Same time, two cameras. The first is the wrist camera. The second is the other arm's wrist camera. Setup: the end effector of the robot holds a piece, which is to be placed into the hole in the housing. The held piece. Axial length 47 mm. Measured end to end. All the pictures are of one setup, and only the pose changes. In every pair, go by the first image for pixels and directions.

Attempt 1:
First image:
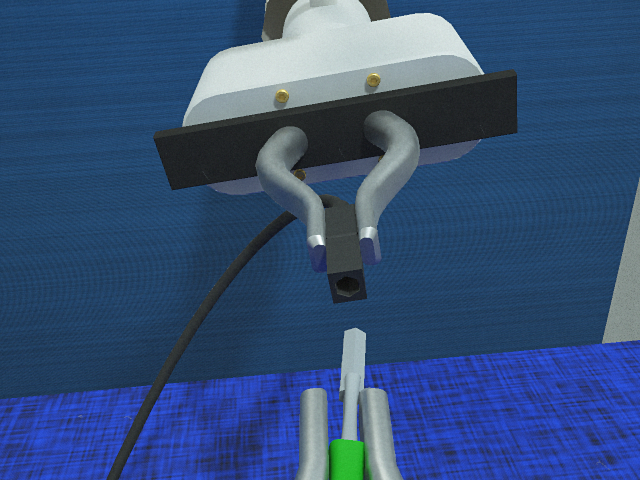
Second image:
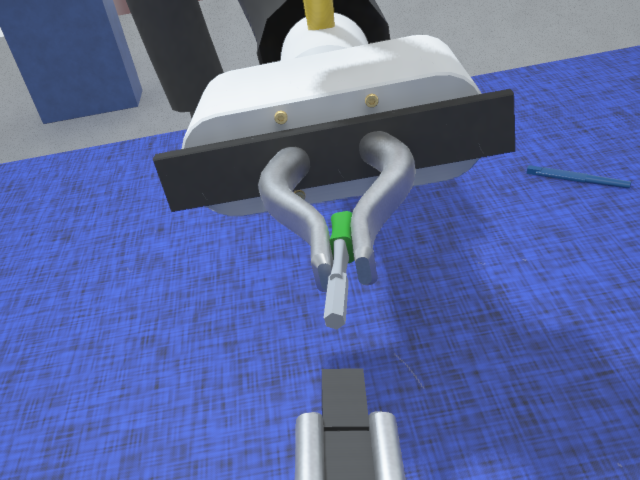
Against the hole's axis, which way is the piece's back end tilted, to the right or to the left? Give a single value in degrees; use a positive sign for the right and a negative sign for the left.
-6

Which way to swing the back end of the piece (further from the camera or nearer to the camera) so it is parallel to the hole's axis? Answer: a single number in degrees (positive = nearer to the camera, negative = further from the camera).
1

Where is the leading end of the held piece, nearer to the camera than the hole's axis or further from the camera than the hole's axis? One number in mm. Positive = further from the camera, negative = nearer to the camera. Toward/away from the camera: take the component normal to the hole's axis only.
-1.5

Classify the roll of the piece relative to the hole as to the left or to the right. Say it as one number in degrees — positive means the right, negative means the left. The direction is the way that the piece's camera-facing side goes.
14

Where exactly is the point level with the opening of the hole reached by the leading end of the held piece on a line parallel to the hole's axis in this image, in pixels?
[350, 281]

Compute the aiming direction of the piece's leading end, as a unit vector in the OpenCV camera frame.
[0.09, -0.57, 0.82]

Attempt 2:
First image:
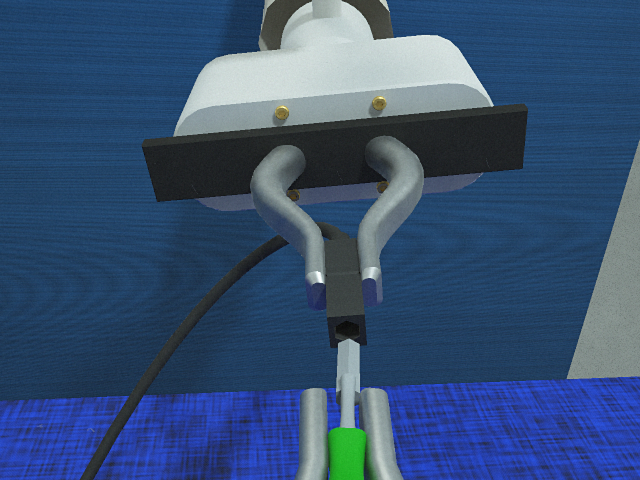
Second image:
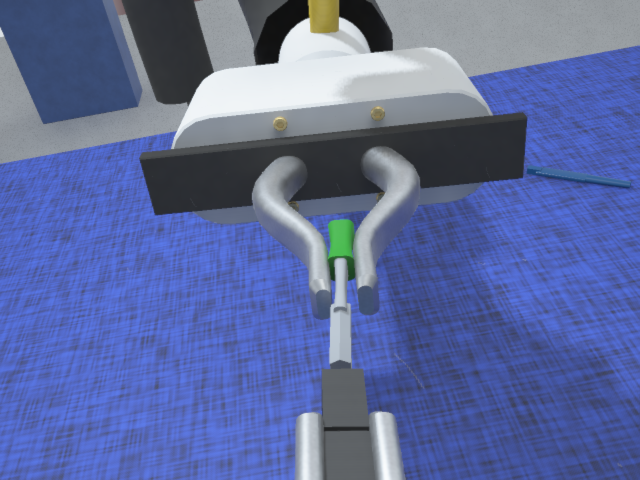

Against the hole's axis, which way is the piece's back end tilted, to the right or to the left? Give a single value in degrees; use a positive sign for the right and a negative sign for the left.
-3

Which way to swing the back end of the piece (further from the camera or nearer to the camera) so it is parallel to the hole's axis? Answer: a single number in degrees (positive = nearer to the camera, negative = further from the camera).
-9

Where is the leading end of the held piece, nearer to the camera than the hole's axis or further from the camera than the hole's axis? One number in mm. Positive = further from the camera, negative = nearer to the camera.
0.0

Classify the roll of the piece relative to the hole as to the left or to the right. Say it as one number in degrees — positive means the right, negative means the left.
6

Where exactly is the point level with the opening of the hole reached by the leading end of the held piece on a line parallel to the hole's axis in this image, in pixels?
[347, 331]

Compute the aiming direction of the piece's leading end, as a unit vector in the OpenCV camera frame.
[0.05, -0.41, 0.91]

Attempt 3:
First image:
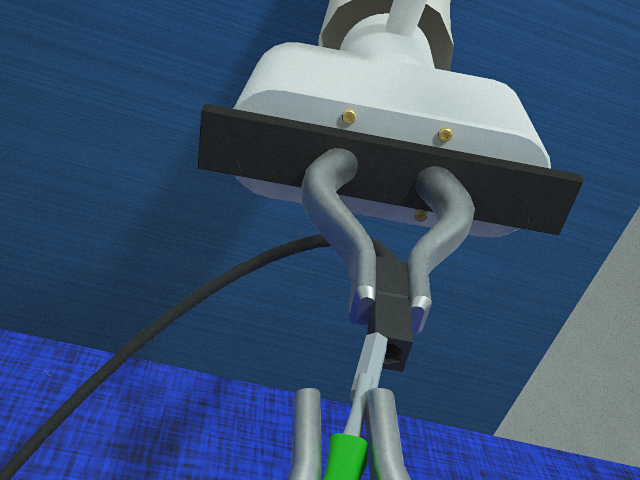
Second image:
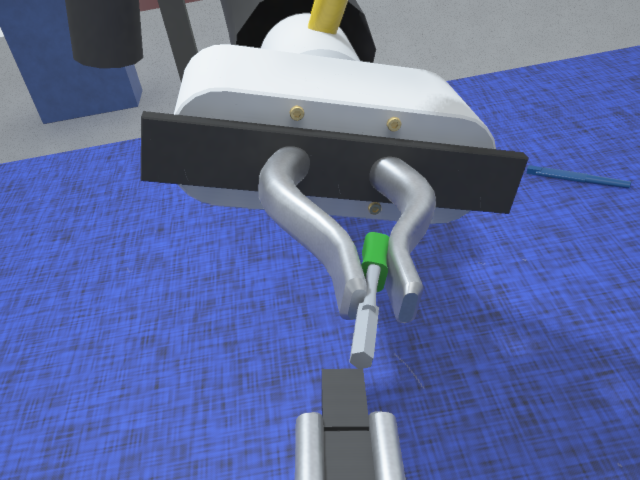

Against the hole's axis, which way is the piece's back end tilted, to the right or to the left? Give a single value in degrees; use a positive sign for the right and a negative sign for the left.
-9

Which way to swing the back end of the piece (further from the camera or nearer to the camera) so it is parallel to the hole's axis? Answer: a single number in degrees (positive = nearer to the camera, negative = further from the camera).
-2

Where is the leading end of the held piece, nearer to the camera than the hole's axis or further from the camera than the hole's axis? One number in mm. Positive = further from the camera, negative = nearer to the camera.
-6.0

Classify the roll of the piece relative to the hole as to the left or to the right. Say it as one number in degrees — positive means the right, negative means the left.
-9

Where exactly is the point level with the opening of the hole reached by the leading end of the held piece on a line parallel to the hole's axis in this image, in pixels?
[376, 334]

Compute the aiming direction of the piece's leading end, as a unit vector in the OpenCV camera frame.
[0.24, -0.51, 0.83]

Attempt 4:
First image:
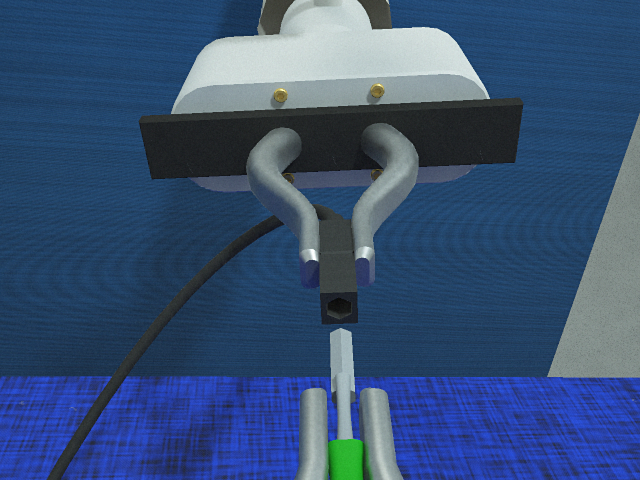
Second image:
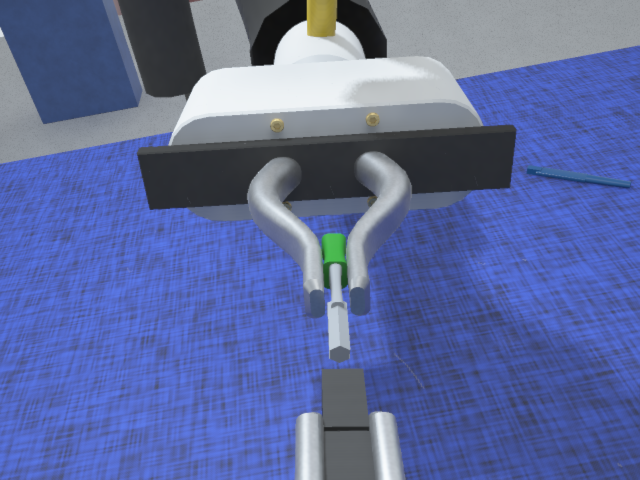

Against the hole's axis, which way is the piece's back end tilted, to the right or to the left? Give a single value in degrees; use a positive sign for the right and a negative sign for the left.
0

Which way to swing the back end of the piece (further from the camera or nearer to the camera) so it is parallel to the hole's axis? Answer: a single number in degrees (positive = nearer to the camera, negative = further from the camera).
0

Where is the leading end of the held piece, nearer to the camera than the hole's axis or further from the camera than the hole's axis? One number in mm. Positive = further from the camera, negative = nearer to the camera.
0.0

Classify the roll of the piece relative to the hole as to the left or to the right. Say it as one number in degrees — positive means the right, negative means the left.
0

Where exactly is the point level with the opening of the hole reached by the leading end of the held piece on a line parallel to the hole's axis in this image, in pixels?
[339, 308]

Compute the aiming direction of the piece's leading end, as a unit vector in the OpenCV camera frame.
[0.00, -0.56, 0.83]

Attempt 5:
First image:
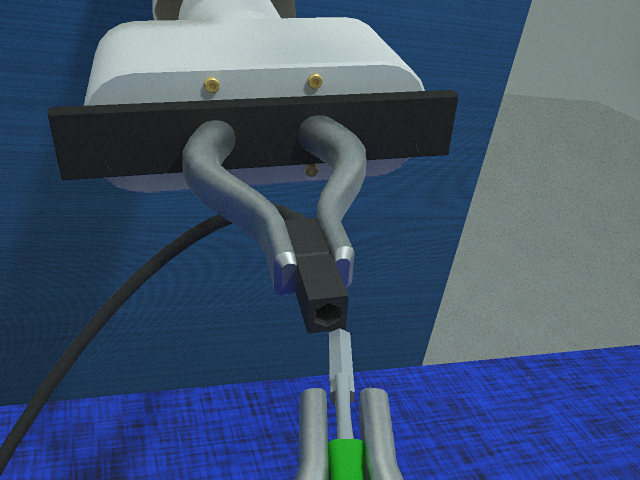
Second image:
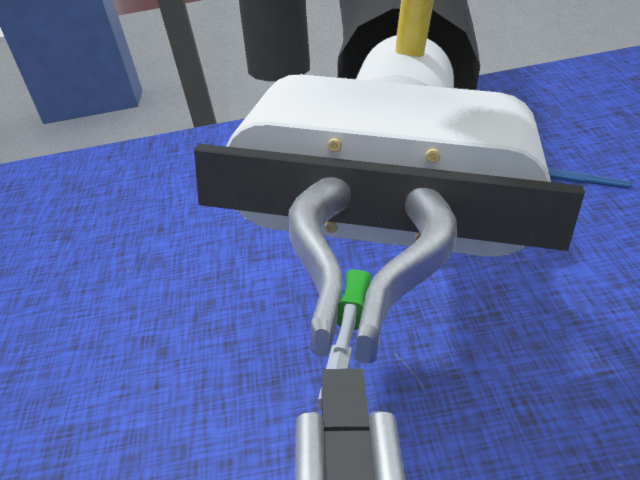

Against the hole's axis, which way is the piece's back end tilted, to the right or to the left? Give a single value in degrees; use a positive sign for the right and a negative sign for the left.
-11

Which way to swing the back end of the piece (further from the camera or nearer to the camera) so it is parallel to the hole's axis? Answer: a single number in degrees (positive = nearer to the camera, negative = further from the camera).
-4

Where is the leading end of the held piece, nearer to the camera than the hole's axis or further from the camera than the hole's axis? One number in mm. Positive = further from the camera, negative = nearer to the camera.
7.1

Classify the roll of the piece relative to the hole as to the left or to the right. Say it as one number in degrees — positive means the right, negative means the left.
-2

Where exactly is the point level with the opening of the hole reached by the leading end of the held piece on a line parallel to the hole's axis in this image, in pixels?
[338, 335]

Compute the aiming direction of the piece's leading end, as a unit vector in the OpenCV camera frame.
[-0.01, -0.55, 0.83]

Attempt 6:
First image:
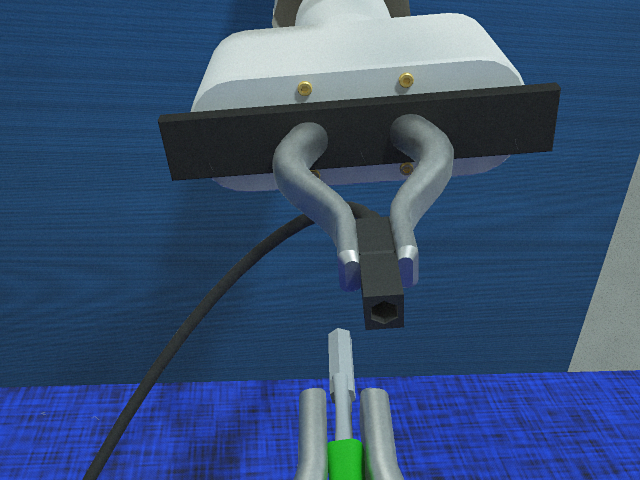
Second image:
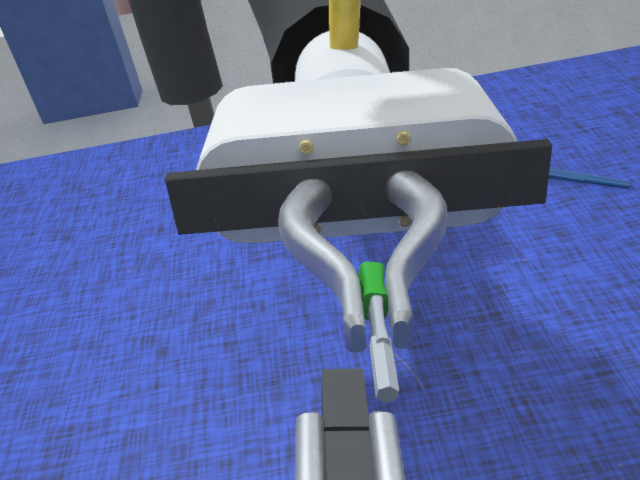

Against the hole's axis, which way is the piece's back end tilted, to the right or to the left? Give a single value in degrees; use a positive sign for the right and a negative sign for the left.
0

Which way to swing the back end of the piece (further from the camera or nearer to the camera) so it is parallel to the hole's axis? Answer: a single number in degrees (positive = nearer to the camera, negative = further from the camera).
0

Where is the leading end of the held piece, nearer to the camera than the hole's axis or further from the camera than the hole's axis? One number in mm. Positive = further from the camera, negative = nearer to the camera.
4.4

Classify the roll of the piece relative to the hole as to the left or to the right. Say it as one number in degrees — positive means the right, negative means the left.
-7

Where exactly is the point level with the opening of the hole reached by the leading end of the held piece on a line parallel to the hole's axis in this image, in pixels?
[339, 331]

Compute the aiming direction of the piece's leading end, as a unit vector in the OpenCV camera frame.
[-0.01, -0.56, 0.83]
